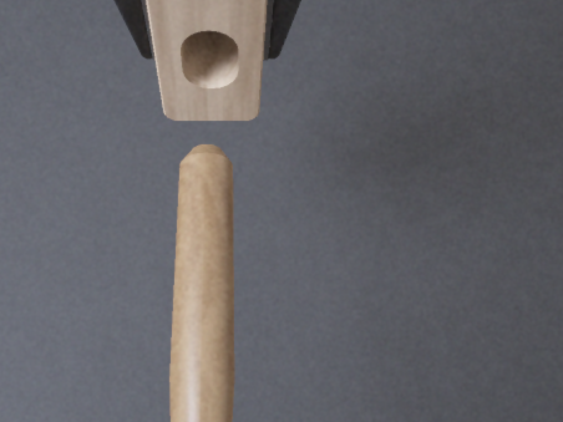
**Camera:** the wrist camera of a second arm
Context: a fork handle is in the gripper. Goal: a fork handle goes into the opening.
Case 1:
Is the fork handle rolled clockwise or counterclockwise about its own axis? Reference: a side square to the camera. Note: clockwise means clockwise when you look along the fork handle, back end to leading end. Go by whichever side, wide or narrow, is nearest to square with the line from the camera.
counterclockwise

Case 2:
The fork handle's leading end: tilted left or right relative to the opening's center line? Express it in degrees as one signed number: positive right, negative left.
0

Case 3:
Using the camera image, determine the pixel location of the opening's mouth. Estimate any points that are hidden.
(210, 61)

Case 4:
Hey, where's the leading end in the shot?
(207, 157)

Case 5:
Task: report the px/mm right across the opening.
4.6

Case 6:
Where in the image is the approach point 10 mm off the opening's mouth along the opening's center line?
(209, 97)

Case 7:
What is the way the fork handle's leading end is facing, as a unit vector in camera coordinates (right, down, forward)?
[0.00, -0.85, 0.52]

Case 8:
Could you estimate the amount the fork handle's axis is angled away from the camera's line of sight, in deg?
57°

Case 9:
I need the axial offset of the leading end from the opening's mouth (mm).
26 mm

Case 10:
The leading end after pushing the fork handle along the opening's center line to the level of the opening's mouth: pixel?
(209, 57)

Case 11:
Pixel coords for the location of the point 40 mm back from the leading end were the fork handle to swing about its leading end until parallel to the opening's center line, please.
(202, 369)
